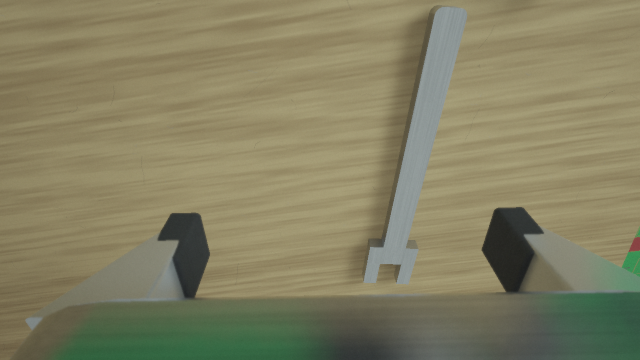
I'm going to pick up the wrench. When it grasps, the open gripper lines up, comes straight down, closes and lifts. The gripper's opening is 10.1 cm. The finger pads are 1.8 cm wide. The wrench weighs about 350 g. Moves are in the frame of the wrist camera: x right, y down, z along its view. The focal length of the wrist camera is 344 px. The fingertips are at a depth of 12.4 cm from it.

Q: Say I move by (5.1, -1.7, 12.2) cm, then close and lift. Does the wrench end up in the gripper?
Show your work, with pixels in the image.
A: Open fingertips: (334, 184) and (476, 181)
Their height above the table: 0.6 cm
Way in: clear.
The fingers overlap it by 0.4 cm from their tips.
Width at the pads: 1.8 cm
Once gripped, the pads press on it head-on.
Weight: about 350 g
Center of mass: (407, 185), 0.3 cm horizontally from the middle of where it's gripped
The pads can hold that.
Answer: Yes

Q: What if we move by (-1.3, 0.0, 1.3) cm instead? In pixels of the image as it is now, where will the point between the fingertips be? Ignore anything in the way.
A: (311, 227)

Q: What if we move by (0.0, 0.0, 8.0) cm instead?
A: (336, 211)

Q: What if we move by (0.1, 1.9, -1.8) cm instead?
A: (356, 303)
